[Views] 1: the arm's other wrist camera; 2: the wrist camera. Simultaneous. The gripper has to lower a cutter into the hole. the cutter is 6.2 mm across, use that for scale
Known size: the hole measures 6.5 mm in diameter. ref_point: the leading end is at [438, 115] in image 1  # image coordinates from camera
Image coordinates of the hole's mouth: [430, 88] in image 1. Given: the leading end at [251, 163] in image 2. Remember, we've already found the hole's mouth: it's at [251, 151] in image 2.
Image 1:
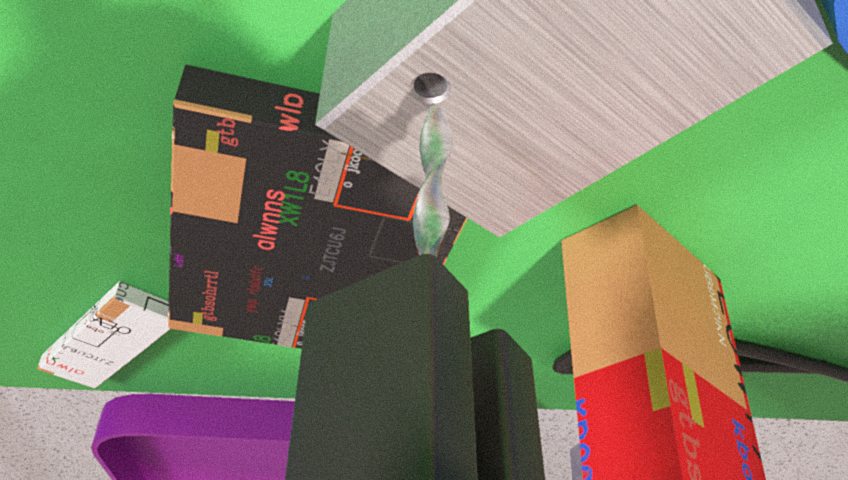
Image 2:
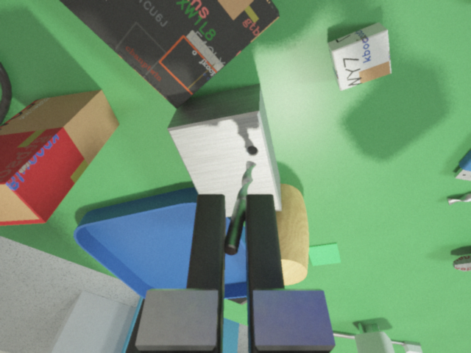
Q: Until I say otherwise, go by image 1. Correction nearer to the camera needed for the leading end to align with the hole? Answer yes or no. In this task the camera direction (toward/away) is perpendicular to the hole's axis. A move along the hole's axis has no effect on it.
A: no
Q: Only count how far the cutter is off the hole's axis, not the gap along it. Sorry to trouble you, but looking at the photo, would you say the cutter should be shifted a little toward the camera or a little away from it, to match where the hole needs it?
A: away
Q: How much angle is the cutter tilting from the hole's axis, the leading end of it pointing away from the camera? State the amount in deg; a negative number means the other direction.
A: -8.0
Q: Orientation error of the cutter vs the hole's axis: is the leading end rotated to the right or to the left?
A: right
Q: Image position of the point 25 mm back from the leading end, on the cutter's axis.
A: [430, 235]
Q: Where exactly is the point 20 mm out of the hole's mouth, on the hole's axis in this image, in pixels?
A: [427, 166]
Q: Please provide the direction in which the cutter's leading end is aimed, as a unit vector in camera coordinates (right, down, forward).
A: [0.07, -0.88, 0.48]
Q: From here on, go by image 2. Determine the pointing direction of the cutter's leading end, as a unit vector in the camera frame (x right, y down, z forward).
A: [0.18, -0.57, 0.80]
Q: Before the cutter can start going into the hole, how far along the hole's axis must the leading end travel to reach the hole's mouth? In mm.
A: 8.7 mm
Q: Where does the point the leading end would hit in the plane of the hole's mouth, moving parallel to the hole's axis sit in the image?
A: [252, 154]
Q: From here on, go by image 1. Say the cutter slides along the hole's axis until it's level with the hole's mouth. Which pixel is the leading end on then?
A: [439, 82]
